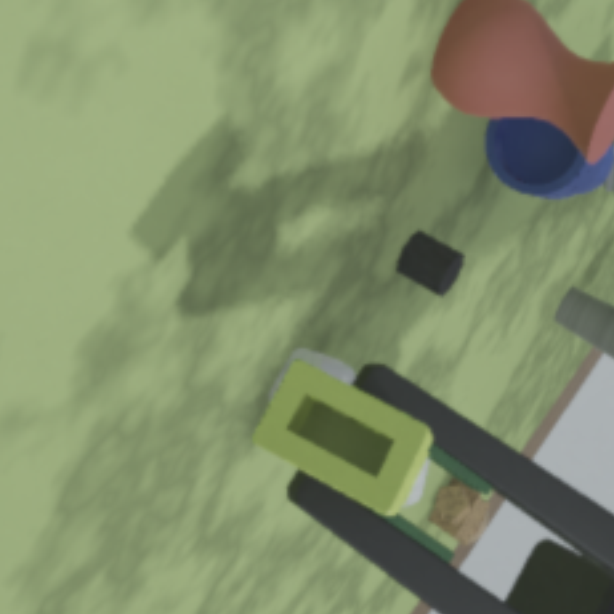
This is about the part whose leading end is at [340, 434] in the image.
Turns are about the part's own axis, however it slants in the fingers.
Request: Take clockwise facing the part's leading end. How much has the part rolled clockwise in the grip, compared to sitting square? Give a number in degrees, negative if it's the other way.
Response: -5
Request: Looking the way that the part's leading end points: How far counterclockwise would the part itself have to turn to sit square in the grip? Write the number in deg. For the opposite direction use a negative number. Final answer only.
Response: +5
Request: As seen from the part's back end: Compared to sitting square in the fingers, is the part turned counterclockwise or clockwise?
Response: clockwise
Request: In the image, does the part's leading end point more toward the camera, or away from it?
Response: toward
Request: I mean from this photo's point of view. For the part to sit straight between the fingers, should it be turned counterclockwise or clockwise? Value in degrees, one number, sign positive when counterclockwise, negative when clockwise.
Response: -5
